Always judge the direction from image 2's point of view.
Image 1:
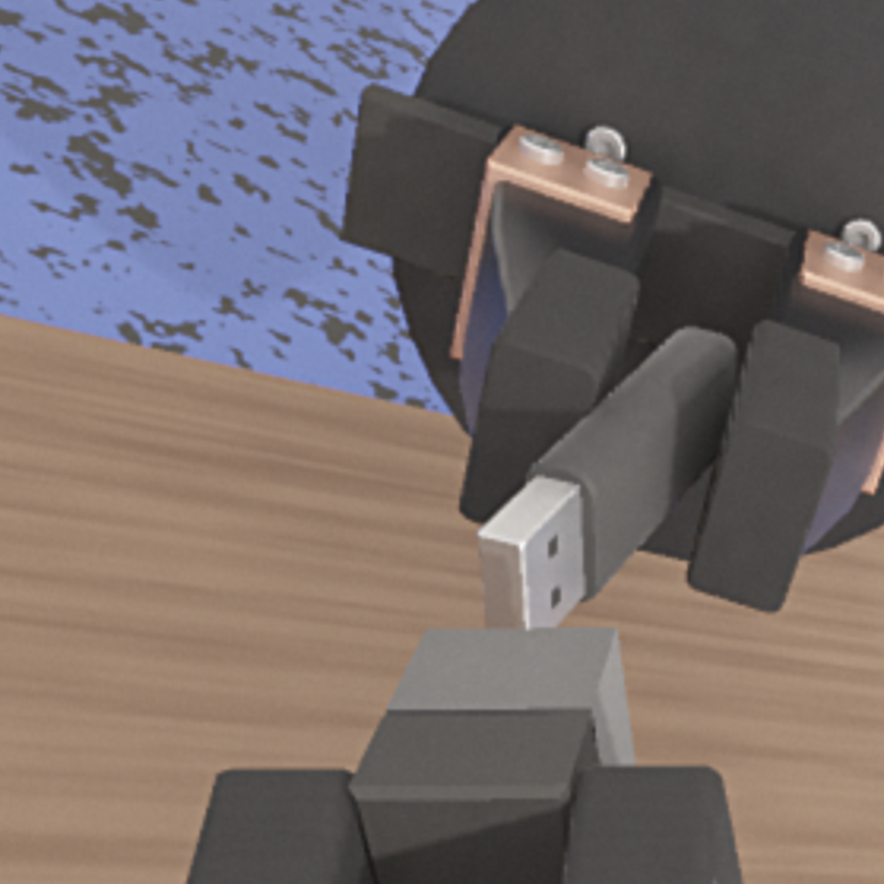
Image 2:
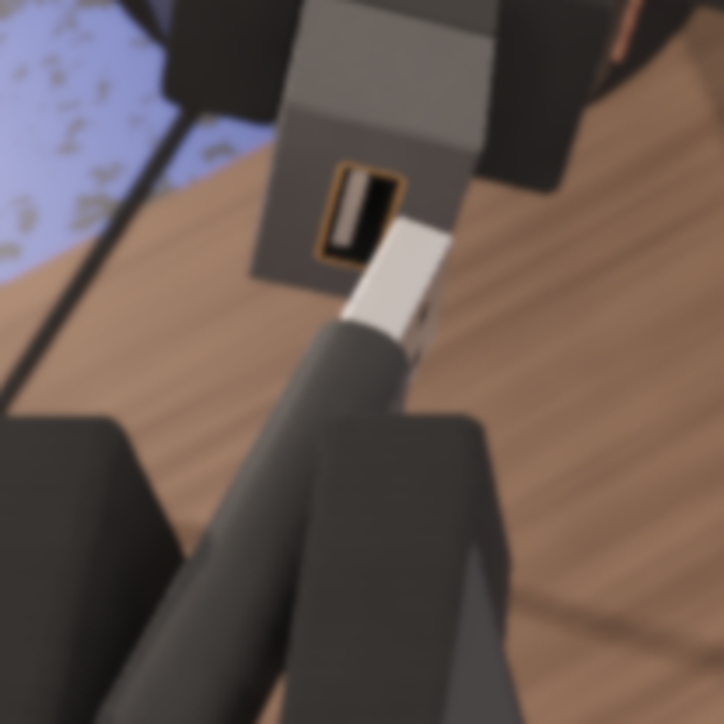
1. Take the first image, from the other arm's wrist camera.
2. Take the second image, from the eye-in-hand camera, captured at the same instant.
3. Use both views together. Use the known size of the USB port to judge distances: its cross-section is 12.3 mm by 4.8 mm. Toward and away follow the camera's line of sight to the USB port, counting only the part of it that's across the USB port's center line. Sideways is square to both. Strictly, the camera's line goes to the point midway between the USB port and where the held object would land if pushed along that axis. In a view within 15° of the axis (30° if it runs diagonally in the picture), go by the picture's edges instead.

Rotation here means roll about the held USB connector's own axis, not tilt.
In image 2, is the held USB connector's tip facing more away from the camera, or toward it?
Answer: Away
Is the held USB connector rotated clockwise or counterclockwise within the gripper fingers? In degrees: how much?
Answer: Clockwise, 14.6°
